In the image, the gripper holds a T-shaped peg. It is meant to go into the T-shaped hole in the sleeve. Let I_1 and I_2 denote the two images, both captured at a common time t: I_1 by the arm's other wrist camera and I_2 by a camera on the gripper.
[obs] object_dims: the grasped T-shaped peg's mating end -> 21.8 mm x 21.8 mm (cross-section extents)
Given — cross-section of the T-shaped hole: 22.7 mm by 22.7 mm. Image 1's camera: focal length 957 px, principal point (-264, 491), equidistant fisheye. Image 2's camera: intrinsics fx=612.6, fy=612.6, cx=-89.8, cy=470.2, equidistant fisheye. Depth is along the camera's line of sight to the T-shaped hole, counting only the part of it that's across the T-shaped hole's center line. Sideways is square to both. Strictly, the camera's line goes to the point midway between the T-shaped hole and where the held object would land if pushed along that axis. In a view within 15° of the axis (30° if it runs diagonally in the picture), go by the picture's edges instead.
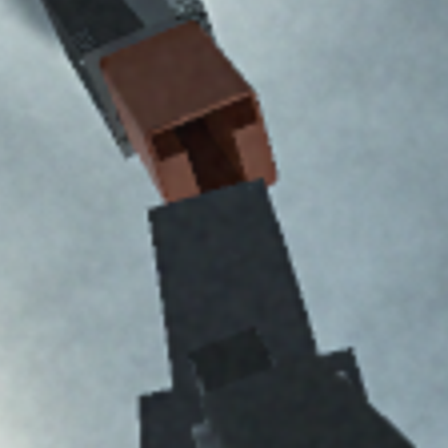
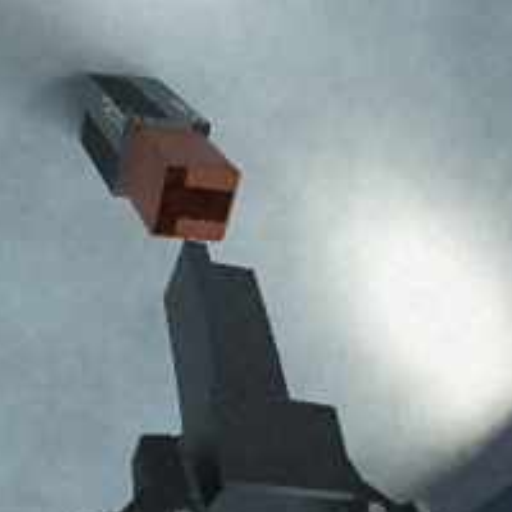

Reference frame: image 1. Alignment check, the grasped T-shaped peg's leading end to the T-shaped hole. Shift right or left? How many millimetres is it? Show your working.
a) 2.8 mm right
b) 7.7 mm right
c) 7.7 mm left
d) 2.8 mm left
Tip at (219, 242), T-shaped hole at (215, 159)
Gap along the axis ≈ 26.1 mm
Pushed straight in, it lands at (173, 162)
Its miss has a component of 36.9 px left
Scale that way ≈ 4.77 px/mm
Offset = 36.9 / 4.77 = 7.7 mm
Final answer: b
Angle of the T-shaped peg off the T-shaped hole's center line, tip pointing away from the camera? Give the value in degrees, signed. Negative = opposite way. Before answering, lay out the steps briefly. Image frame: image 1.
If it were straight, the T-shaped peg would be seen about 44° from end-on
It's seen about 36° from end-on
Its rear end leans 44 - 36 = 8° towards the camera, so its tip points away from the camera
Final answer: 8
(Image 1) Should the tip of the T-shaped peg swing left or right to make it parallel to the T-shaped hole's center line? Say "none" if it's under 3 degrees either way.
left
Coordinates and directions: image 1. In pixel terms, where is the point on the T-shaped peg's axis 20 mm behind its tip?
(236, 312)
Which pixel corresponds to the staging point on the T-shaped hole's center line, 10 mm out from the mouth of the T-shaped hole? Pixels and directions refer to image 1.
(233, 187)
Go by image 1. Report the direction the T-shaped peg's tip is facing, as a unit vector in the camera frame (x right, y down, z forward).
[0.23, -0.76, 0.61]
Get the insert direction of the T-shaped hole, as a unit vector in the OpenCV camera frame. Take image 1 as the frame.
[0.01, -0.78, 0.62]
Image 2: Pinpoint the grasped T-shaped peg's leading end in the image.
(211, 275)
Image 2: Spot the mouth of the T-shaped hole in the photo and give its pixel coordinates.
(195, 203)
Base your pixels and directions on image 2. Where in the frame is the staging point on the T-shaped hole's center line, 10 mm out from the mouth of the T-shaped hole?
(207, 220)
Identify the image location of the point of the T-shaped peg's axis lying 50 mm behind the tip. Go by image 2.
(245, 436)
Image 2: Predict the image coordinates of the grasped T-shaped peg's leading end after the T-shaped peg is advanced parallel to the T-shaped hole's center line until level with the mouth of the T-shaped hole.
(180, 227)
